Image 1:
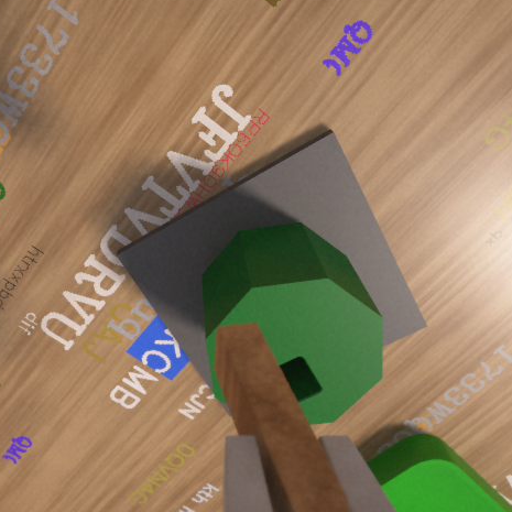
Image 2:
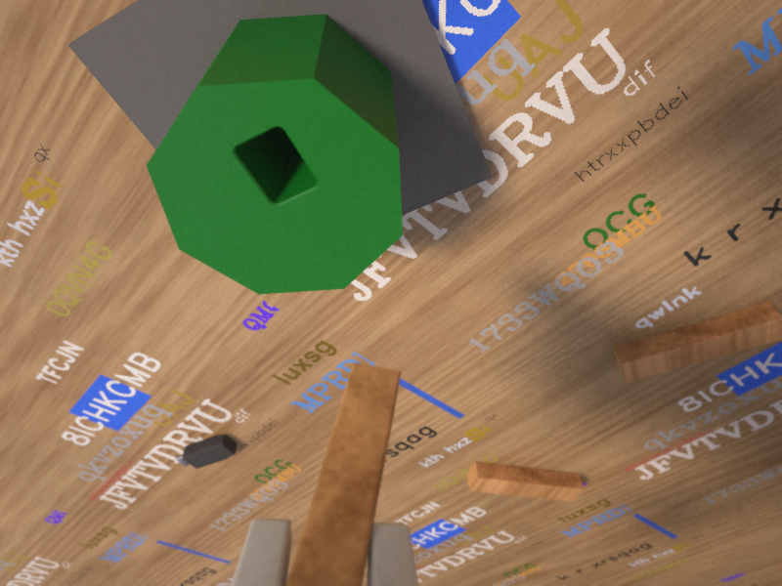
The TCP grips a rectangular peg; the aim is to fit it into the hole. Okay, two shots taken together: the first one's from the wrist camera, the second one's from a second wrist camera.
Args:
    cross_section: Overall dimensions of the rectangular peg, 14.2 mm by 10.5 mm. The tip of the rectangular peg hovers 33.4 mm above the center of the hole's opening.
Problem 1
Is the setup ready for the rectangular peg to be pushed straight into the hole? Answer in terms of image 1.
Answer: No. Swing the rectangular peg's rear end 9.6 deg left and 7.0 deg closer to the camera, pivoting on its leading end. Twist it 31.6 deg counterclockwise, as seen from its rear end. Shift the rectangular peg 14.6 mm right and 39.0 mm farther from the camera. Then push it straight in.
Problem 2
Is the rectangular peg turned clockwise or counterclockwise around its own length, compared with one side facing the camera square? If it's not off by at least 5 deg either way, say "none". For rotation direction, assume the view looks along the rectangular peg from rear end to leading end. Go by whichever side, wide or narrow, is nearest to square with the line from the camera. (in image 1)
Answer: clockwise
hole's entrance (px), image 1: [295, 381]
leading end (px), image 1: [235, 347]
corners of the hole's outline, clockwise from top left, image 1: [267, 371], [301, 355], [322, 390], [289, 405]
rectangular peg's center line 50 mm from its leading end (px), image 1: [305, 507]
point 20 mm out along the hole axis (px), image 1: [306, 420]
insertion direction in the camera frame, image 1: [0.02, -0.46, 0.89]
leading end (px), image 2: [374, 389]
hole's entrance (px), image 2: [276, 168]
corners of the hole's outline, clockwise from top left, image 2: [232, 149], [280, 125], [319, 185], [273, 206]
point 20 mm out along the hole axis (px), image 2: [264, 218]
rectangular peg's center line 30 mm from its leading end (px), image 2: [344, 513]
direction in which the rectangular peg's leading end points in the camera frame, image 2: [0.15, -0.58, 0.80]
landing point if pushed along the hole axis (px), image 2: [372, 290]
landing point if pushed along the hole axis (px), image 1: [227, 288]
